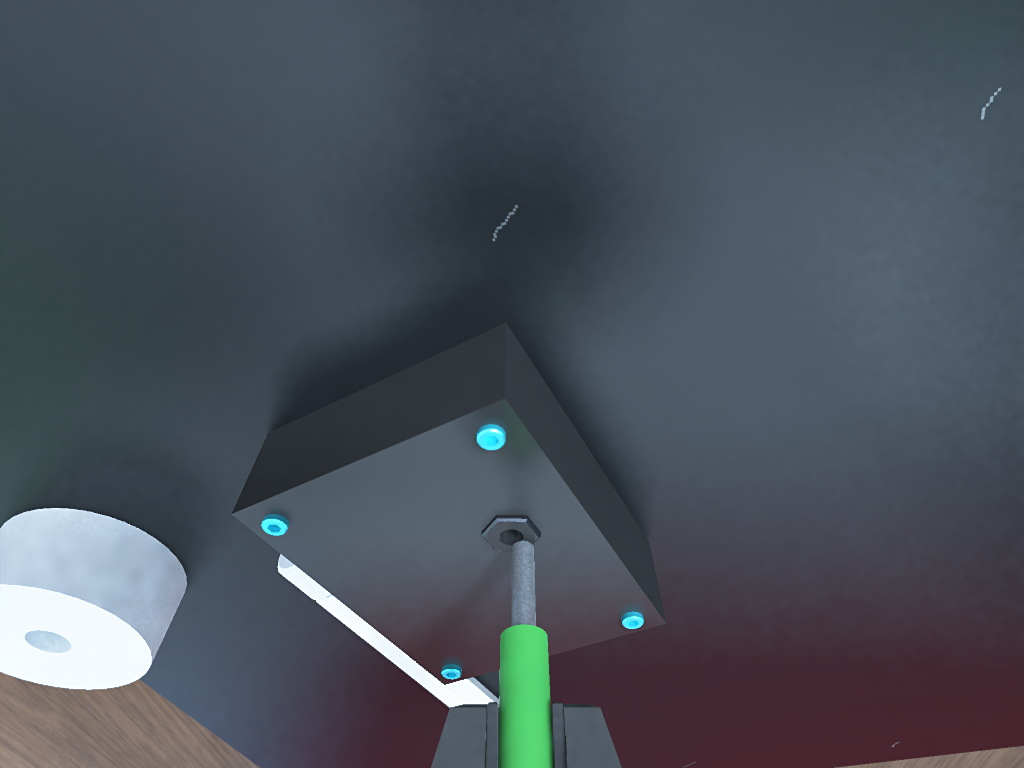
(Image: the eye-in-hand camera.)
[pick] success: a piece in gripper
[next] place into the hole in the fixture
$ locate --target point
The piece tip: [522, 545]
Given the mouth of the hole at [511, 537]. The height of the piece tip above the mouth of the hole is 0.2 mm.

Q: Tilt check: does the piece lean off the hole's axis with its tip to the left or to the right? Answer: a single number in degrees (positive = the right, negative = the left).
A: 0
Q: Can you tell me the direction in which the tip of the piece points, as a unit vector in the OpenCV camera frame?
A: [0.00, -0.61, 0.79]
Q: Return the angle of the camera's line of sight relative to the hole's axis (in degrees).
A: 52 deg
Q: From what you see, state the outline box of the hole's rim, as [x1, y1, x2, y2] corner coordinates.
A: [498, 529, 523, 545]
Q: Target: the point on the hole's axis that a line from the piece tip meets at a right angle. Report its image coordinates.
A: [511, 537]
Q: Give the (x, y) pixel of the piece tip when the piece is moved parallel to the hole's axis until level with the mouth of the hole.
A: [522, 544]
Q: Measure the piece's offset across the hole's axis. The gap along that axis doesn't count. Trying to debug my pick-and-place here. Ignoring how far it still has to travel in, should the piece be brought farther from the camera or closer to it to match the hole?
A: Closer
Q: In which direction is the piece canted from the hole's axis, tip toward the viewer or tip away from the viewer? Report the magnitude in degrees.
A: 0 deg
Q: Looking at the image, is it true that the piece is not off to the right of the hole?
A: No
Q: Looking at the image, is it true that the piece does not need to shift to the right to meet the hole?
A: Yes
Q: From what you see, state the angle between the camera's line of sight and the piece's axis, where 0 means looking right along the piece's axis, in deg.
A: 52 deg
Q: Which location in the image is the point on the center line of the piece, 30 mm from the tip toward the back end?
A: [524, 715]
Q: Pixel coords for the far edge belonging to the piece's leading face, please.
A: [522, 550]
